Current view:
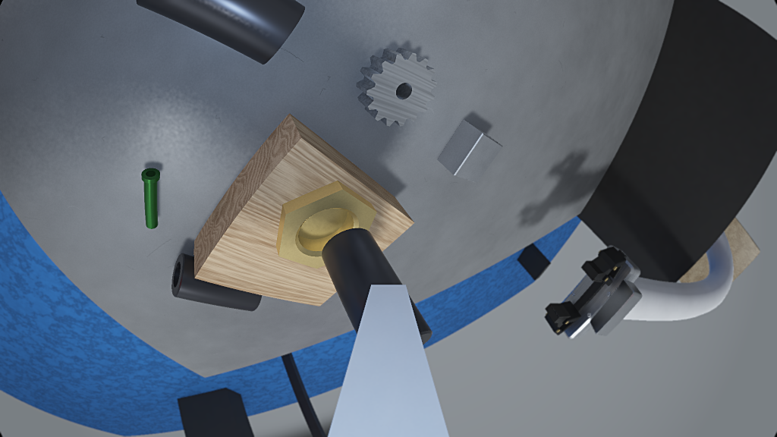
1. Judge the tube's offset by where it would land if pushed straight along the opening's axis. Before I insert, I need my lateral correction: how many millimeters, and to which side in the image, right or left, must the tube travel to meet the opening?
5.6 mm, left

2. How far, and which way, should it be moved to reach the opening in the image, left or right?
5.6 mm left

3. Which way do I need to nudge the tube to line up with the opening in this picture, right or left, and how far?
Left, 5.6 mm

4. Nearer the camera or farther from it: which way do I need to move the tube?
Nearer the camera.

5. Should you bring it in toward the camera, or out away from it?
In toward the camera
